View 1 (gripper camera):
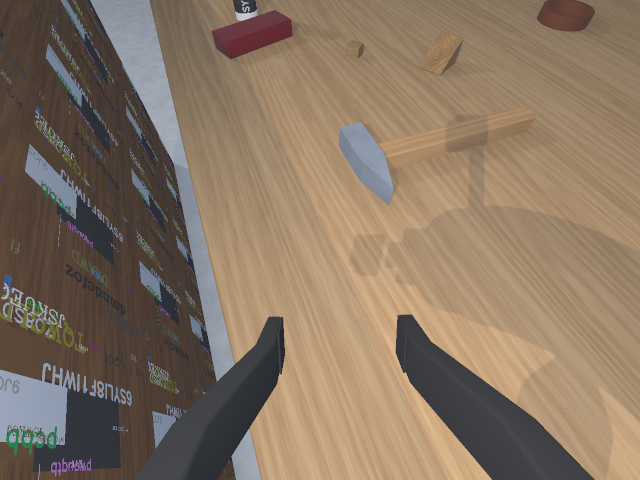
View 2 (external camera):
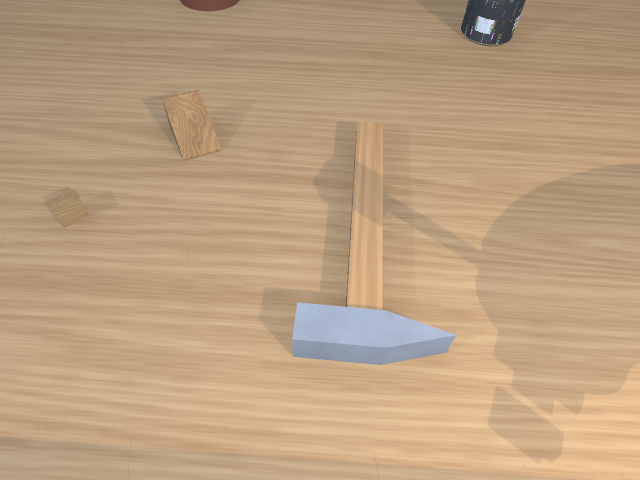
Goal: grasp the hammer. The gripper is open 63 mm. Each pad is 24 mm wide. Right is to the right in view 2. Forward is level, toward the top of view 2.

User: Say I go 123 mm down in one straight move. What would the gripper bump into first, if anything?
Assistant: The table
